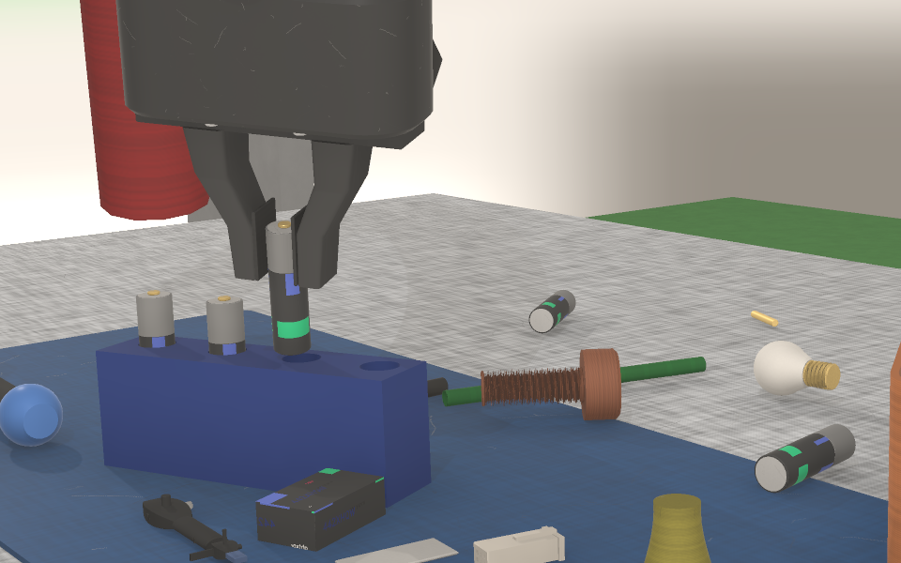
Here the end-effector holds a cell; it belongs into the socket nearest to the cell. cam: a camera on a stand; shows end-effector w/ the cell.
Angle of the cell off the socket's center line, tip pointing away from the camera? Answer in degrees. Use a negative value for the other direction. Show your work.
If it were straight, the cell would be seen about 77° from end-on
It's seen about 64° from end-on
Its top leans 77 - 64 = 13° nearer to the camera, so its tip points further from the camera
Answer: 13
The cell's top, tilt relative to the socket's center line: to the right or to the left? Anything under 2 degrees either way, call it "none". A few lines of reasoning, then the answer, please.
Tip at (292, 347)
50 mm back along its center line: (284, 226)
If it were straight, that would be at (285, 218)
The difference has a component of 1.0 px to the left
At about 2.7 px/mm, that's 1.0 / 2.7 = 0.4 mm
Its top leans asin(0.4 / 50) = 0° that way
Answer: none
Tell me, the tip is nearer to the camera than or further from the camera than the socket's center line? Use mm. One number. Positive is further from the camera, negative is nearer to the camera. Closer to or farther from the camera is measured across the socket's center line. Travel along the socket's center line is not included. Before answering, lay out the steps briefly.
Tip at (292, 347), socket at (301, 358)
Gap along the axis ≈ 4.0 mm
Pushed straight in, it lands at (292, 358)
Its miss has a component of 0.5 px further from the camera
Scale that way ≈ 0.59 px/mm
Offset = 0.5 / 0.59 = 0.8 mm
Answer: 0.8
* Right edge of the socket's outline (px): (321, 356)
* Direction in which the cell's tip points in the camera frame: [0.02, 0.91, 0.40]
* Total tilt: 13 degrees
